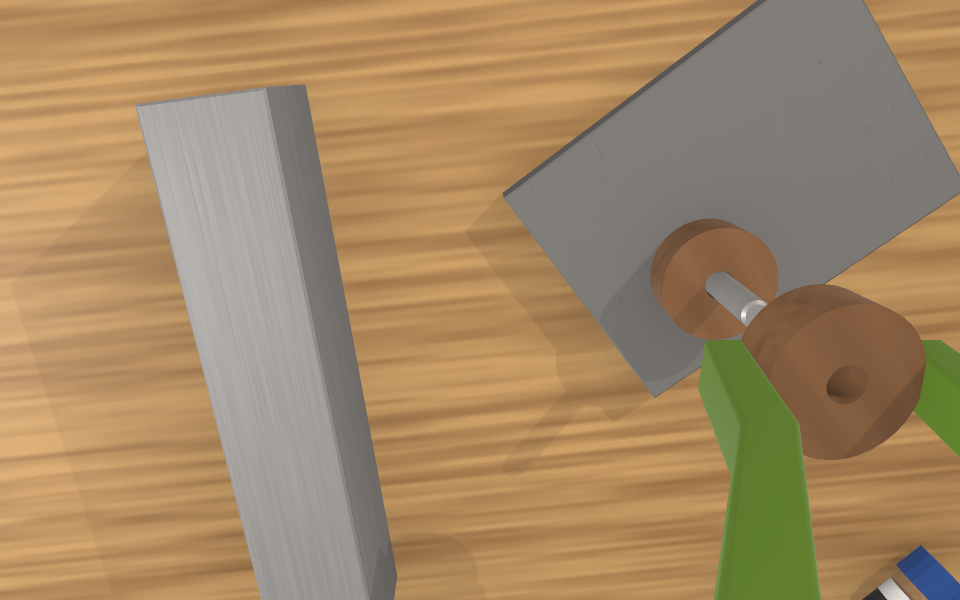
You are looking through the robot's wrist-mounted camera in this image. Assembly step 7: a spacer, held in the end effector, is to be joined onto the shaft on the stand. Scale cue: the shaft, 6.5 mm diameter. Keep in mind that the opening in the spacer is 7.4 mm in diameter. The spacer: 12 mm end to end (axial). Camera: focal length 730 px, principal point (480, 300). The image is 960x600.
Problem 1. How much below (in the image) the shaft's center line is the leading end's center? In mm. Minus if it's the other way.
1
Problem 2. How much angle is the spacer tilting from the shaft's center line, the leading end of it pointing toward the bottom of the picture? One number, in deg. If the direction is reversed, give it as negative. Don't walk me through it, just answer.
0
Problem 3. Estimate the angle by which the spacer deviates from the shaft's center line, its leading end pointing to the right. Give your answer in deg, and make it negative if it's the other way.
-6
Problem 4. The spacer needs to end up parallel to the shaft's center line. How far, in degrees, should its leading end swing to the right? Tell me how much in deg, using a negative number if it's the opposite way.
6
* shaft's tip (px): (757, 315)
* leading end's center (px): (807, 357)
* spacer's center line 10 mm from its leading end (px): (838, 379)
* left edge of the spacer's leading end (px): (734, 361)
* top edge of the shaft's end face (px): (758, 304)
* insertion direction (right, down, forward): [-0.02, -0.30, 0.95]
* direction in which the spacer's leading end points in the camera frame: [-0.12, -0.30, 0.95]
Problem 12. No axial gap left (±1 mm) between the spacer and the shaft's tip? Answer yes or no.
no
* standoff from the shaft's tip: 23 mm
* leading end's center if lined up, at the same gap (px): (804, 354)
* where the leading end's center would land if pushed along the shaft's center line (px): (759, 318)
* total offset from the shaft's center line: 1 mm
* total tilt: 6 degrees
